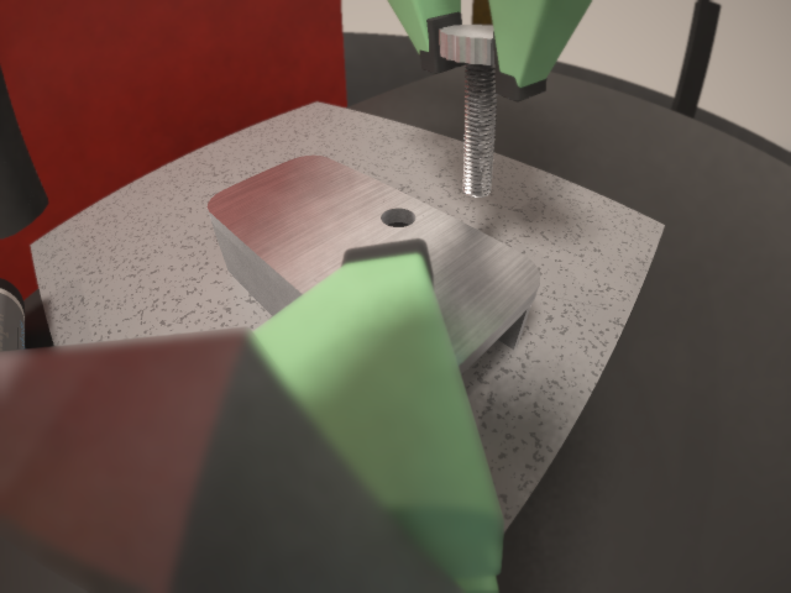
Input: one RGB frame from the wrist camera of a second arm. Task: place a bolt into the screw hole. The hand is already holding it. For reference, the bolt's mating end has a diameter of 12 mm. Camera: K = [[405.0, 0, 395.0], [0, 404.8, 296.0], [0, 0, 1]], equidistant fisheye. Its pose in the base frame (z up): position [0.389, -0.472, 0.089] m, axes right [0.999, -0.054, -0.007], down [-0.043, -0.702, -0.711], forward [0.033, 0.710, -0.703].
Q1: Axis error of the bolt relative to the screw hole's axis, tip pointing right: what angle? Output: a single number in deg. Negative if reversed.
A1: 3.4

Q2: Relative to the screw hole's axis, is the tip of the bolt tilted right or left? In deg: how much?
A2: right, 3.4 deg

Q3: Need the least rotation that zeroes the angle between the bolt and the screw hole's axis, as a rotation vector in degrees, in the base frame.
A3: [-2, 4, 0]

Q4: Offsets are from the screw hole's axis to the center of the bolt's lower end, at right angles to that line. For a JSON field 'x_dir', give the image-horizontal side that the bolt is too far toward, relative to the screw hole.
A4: right

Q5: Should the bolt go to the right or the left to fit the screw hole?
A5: It should go to the left.

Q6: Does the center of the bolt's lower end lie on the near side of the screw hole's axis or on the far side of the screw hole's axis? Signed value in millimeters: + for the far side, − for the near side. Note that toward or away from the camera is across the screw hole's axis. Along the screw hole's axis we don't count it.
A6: 23.6

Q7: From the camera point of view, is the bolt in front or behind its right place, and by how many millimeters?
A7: Behind, 23.6 mm

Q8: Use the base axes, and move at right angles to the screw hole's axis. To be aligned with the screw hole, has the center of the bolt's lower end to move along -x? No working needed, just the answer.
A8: yes

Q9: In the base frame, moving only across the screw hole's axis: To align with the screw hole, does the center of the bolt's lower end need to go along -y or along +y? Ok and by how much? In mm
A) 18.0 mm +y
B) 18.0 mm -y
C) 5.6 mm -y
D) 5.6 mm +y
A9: B

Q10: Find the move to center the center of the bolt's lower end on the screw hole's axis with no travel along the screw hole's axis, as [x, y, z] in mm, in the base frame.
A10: [-33.5, -18.0, 0.0]

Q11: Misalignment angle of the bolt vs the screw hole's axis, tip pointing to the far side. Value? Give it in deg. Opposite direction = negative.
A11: 3.0

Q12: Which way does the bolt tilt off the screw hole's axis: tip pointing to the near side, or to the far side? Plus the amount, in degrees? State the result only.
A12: far side, 3.0 deg

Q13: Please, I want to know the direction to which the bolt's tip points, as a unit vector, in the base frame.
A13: [0.07, 0.04, -1.00]
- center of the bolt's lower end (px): (476, 190)
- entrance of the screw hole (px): (398, 217)
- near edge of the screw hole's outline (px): (396, 227)
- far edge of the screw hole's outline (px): (400, 208)
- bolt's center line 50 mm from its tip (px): (481, 73)
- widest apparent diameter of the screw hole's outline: 35 px
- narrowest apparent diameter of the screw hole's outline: 19 px
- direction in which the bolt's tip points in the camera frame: [0.07, 0.68, 0.73]

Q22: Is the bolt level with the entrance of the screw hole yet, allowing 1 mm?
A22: yes
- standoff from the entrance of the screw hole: 0.6 mm
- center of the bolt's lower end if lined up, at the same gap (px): (398, 216)
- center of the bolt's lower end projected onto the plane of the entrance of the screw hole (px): (476, 191)
